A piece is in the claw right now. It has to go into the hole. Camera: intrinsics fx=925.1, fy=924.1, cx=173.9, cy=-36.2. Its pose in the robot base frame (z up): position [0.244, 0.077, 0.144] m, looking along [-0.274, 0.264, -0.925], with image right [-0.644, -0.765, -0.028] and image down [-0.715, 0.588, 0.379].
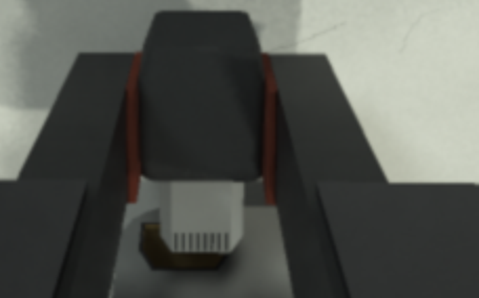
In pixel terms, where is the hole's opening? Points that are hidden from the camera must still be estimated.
(185, 245)
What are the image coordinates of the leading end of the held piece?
(201, 232)
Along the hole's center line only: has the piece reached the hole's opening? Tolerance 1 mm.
No
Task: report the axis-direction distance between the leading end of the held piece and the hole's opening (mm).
3 mm
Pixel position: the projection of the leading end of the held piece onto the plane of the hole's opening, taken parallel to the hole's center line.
(201, 245)
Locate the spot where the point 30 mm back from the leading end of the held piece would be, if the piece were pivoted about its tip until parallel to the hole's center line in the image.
(201, 73)
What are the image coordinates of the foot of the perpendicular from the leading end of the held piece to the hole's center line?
(185, 232)
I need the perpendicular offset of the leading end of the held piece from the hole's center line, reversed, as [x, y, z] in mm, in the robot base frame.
[1.7, 2.1, 0.0]
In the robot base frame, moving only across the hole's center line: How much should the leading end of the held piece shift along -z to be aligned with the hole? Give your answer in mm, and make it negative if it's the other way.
0
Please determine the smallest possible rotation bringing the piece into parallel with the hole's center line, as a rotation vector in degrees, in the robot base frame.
[0, 0, 0]
